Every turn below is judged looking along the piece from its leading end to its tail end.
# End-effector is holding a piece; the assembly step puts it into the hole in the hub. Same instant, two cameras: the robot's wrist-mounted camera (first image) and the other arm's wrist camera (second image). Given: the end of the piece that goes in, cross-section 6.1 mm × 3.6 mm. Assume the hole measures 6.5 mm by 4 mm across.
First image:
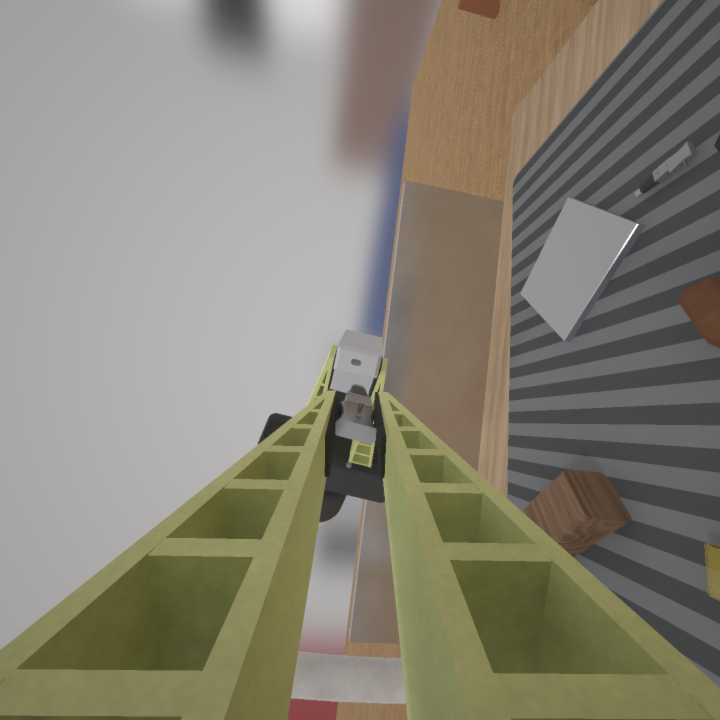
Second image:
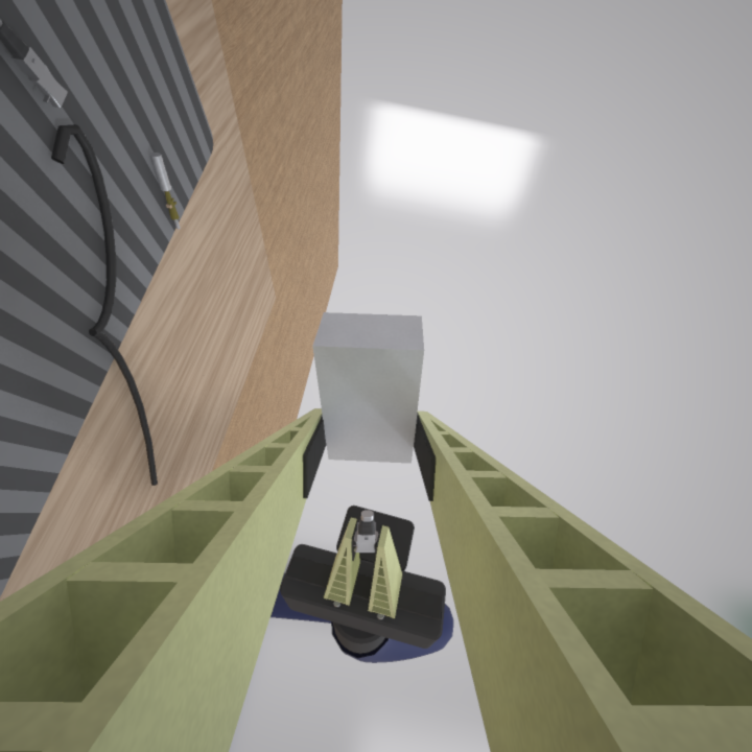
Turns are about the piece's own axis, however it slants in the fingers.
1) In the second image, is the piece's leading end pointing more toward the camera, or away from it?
Toward

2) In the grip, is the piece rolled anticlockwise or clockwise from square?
Anticlockwise
